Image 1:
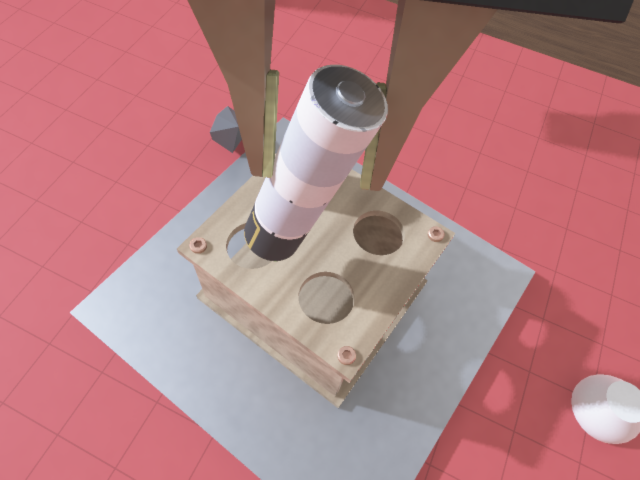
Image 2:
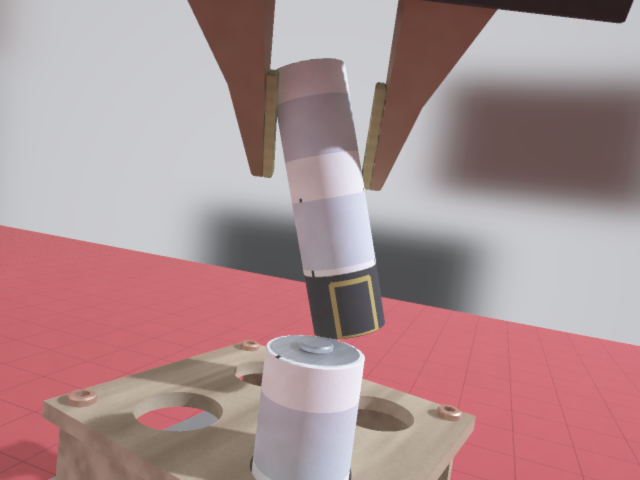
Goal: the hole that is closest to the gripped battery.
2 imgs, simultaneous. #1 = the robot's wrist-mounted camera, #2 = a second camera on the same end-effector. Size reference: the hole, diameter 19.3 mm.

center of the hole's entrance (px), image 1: (253, 244)
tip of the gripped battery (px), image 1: (271, 235)
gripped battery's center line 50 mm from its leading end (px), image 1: (325, 139)
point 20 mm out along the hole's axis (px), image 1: (249, 214)
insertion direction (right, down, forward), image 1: [-0.05, 0.49, 0.87]
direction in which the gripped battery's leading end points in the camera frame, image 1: [-0.33, 0.45, 0.83]
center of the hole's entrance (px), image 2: (374, 412)
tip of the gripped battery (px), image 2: (349, 328)
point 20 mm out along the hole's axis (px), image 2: (385, 333)
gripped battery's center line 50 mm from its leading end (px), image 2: (317, 131)
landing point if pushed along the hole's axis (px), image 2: (340, 398)
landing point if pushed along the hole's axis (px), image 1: (273, 262)
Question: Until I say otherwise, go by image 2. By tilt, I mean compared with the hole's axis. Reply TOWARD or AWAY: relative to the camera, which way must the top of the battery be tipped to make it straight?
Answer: AWAY
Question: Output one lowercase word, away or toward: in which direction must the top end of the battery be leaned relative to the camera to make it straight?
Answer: away
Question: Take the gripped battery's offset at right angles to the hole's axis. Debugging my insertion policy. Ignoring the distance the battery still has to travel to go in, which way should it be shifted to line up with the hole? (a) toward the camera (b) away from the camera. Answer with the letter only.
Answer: a
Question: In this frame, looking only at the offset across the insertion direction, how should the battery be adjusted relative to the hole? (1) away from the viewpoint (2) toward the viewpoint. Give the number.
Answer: 2
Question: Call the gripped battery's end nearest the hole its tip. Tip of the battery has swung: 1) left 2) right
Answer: 2
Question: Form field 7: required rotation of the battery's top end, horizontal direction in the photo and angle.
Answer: Right, 16°
